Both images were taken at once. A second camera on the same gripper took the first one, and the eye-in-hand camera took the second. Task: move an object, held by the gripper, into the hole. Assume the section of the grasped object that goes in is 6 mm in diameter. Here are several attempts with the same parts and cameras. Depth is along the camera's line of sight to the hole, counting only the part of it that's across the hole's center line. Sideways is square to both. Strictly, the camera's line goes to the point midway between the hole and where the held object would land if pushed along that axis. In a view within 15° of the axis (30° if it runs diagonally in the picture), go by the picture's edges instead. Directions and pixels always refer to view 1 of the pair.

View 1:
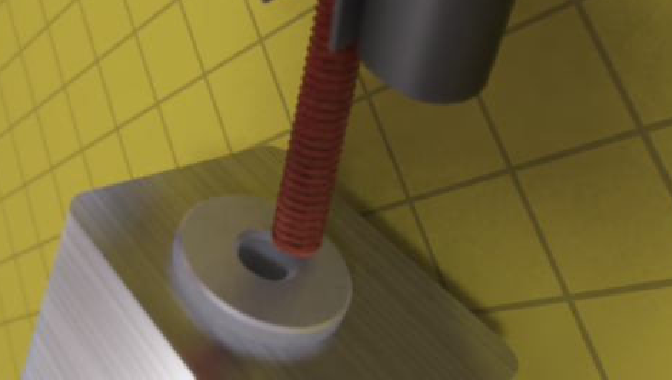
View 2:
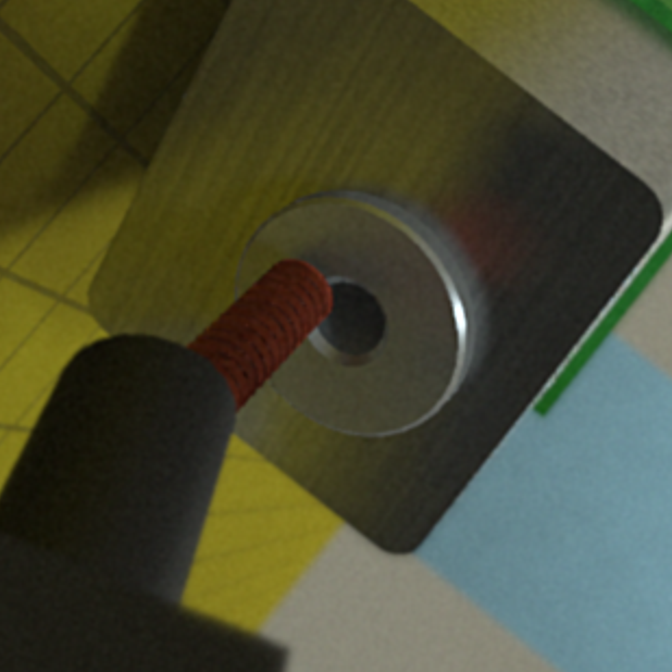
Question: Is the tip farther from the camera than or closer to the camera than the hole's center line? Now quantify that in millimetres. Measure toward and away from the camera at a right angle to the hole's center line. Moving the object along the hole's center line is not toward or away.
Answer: farther, 4 mm
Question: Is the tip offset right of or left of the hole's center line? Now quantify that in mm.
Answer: right, 2 mm
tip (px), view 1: [295, 241]
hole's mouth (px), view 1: [266, 254]
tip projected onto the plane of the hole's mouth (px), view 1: [293, 245]

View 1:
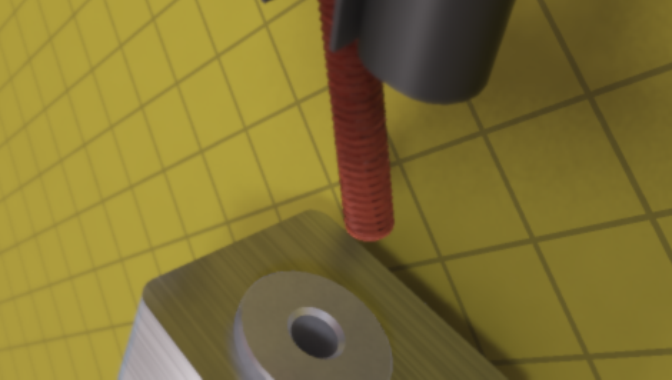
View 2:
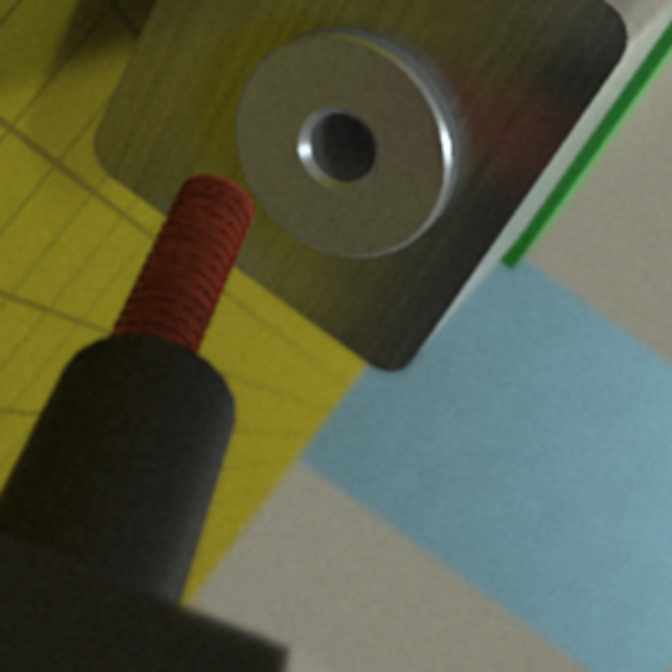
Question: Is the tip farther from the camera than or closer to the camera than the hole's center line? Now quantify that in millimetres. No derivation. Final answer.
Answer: farther, 3 mm
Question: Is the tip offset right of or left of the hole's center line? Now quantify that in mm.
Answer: 0 mm
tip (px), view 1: [369, 224]
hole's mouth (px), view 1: [316, 332]
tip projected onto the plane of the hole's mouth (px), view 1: [324, 319]

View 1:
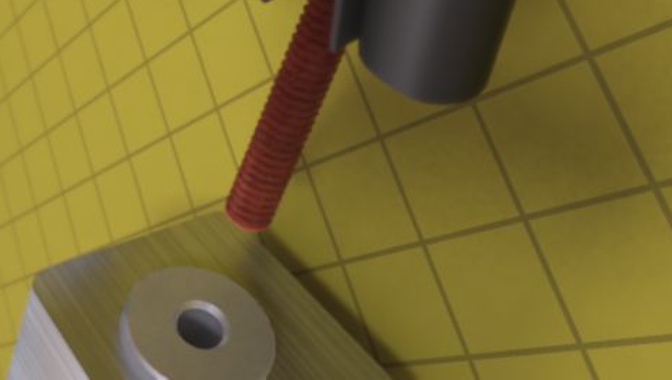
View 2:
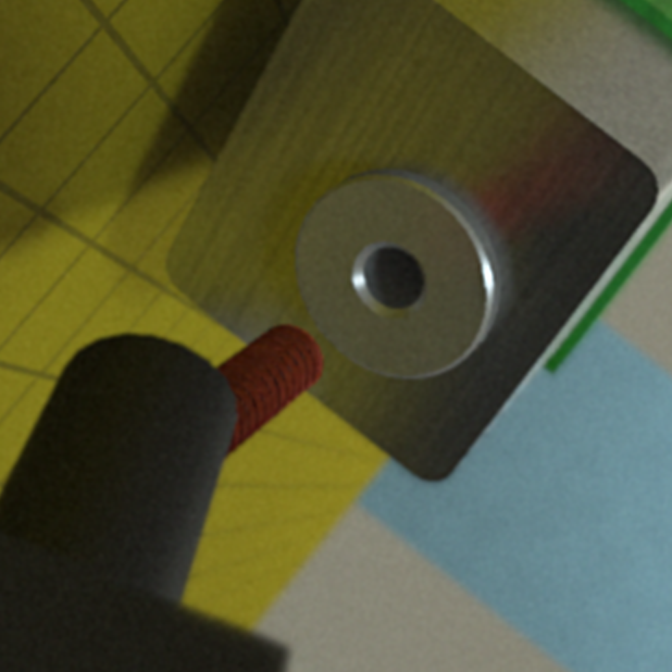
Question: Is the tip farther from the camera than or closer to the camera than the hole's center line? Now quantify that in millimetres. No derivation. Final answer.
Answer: 0 mm
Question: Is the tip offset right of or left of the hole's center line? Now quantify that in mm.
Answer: 0 mm
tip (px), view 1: [247, 215]
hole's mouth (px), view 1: [201, 324]
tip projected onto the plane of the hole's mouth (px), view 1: [201, 324]

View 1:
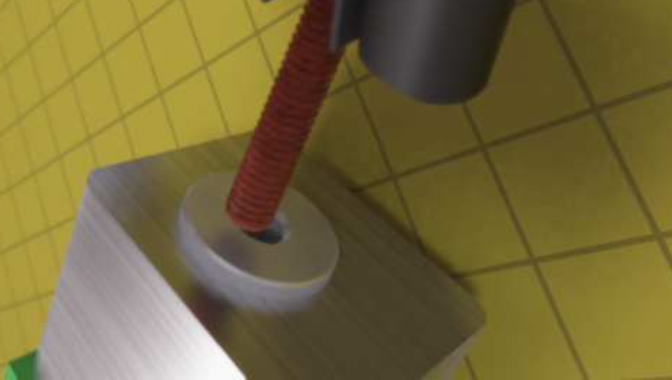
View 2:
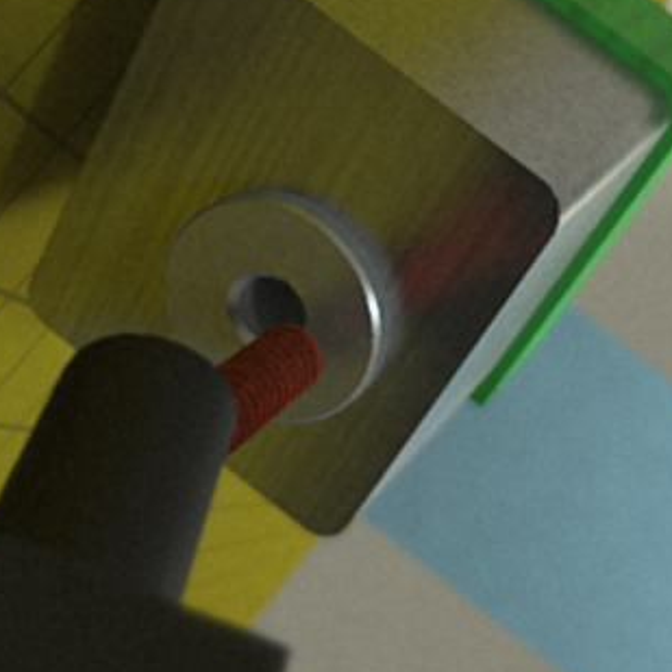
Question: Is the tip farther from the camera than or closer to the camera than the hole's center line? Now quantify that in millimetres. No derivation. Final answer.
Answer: closer, 4 mm
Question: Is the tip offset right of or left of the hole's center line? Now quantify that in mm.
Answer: left, 2 mm
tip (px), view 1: [247, 215]
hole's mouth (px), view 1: [262, 221]
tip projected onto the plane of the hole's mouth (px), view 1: [240, 232]
